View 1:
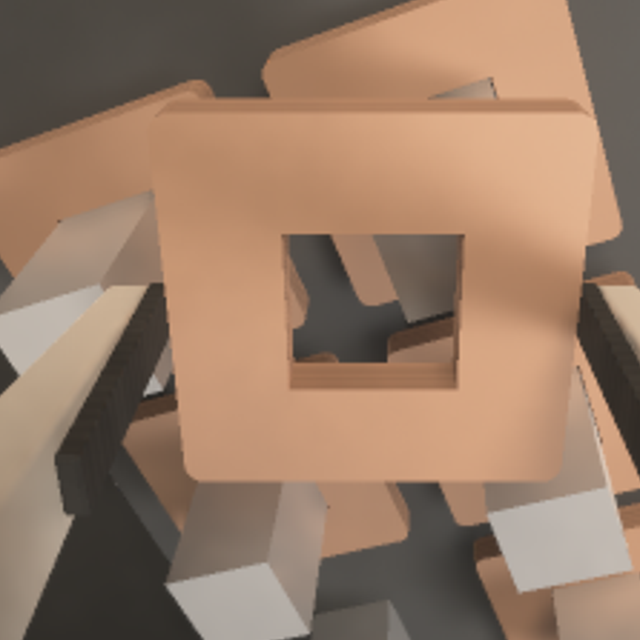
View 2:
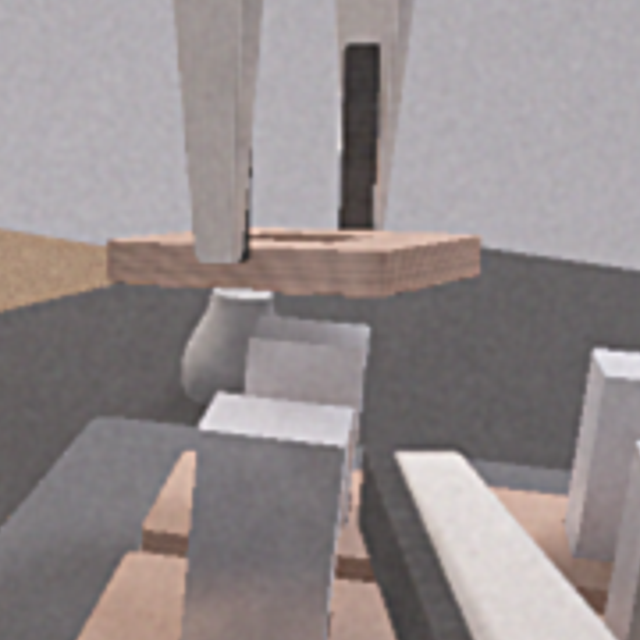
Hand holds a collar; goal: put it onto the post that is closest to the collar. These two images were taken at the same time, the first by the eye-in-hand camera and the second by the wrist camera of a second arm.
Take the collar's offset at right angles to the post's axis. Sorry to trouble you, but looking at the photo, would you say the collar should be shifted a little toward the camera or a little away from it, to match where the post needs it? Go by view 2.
away

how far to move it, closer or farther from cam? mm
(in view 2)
farther, 10 mm

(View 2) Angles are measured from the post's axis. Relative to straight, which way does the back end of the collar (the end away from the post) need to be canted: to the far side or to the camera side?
Camera side

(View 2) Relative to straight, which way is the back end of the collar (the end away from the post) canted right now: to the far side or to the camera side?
Far side

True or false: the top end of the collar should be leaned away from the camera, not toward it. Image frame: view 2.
False

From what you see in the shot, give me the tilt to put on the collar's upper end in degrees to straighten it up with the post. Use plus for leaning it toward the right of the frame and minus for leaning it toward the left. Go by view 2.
4°

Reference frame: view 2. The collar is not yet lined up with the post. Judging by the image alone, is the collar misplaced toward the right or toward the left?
Toward the left
